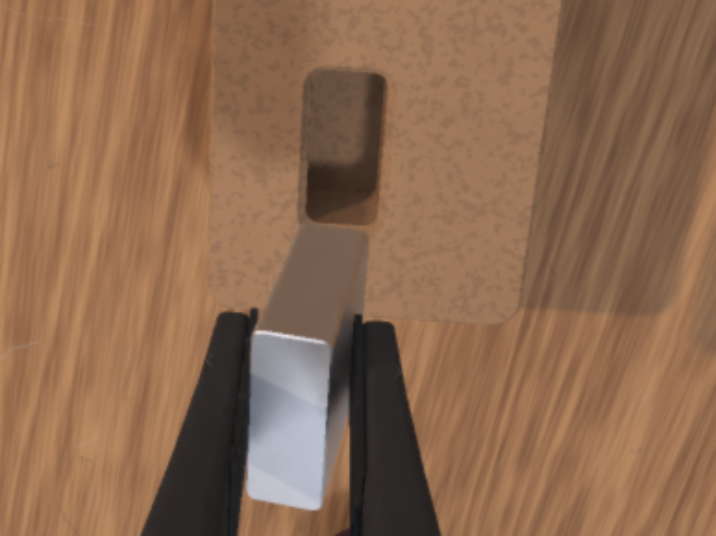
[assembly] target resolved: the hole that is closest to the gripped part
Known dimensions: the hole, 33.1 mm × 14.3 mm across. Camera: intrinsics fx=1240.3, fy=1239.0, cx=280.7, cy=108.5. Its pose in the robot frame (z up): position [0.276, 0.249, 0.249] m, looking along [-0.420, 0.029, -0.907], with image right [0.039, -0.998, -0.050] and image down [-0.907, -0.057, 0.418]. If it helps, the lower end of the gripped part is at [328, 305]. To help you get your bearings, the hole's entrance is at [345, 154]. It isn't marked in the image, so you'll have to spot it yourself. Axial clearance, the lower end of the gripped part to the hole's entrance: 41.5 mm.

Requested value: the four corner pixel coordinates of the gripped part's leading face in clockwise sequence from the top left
[298, 220], [370, 231], [357, 386], [290, 374]
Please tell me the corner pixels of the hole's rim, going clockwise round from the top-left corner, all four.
[312, 72], [389, 77], [376, 230], [304, 226]
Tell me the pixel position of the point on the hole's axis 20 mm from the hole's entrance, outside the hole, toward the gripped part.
[345, 204]
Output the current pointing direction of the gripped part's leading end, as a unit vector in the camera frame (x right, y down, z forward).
[0.23, -0.41, 0.88]
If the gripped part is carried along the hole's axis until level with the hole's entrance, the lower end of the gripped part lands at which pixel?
[332, 185]
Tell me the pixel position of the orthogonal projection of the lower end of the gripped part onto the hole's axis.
[344, 269]
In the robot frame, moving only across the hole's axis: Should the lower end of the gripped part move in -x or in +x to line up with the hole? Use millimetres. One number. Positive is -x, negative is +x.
-7.0
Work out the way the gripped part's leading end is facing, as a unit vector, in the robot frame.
[0.01, -0.18, -0.98]
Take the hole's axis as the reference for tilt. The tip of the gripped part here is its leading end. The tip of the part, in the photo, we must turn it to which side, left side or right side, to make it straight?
left
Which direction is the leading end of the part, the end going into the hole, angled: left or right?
right
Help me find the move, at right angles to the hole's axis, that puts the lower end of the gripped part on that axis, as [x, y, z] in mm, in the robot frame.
[7.0, -2.2, 0.0]
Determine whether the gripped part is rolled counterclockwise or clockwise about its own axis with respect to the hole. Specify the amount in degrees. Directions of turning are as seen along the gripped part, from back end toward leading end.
0°
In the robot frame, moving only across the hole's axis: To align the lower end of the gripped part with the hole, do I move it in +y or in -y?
-y
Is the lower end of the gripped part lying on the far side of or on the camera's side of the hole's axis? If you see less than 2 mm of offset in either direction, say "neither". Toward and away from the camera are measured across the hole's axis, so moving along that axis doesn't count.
far side
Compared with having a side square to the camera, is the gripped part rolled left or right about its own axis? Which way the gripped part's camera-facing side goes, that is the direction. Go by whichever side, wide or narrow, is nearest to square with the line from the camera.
left
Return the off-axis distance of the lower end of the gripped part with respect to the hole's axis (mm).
7.4 mm
